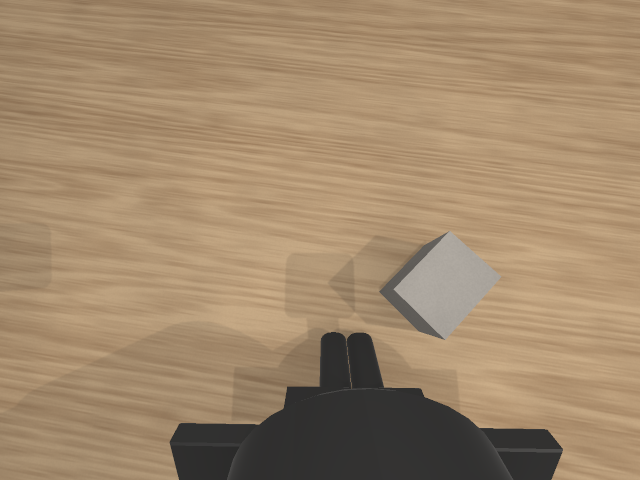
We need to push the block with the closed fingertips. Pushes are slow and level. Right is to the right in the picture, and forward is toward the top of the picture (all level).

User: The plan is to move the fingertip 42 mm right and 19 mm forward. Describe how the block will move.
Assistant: It slides, and turns counterclockwise by about 45° (seen from above).
